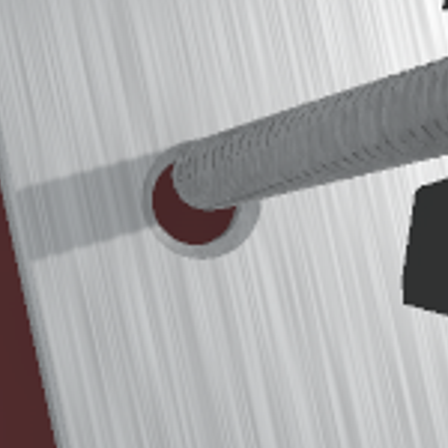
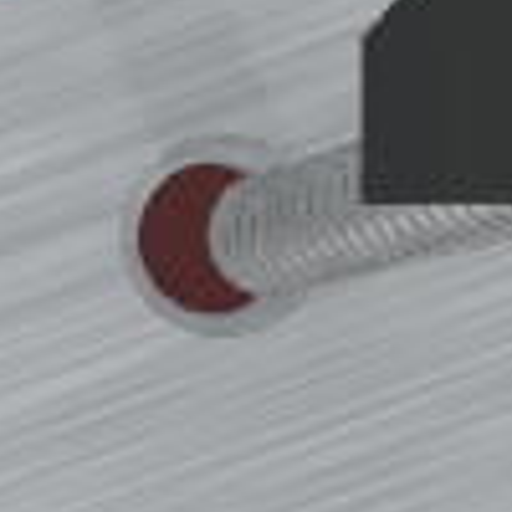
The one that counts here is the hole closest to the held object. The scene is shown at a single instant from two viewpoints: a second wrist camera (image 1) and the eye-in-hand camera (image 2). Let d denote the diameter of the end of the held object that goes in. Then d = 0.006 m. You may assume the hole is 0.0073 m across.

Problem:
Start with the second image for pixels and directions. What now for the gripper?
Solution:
Move the held object 0.6 mm up in the image and 1.9 mm closer to the camera. Then slide it straight in.
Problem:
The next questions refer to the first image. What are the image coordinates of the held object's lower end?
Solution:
(206, 174)
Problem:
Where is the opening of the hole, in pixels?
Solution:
(201, 199)
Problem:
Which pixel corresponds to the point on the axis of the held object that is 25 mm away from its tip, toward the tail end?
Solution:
(410, 116)
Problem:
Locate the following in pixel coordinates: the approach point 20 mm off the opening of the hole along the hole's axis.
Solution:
(355, 159)
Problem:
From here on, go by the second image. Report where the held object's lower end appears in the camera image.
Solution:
(266, 235)
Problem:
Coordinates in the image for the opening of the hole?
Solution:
(223, 235)
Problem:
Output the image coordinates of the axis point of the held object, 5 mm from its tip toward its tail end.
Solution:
(325, 218)
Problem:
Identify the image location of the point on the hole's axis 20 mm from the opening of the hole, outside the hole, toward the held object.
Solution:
(482, 157)
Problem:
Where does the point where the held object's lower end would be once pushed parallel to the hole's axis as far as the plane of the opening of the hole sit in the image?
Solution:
(265, 236)
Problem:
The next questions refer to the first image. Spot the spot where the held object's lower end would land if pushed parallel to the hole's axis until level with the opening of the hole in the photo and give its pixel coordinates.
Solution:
(205, 175)
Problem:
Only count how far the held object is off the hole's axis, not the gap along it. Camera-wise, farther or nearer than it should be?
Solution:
Farther
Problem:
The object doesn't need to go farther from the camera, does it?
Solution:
No, it doesn't.
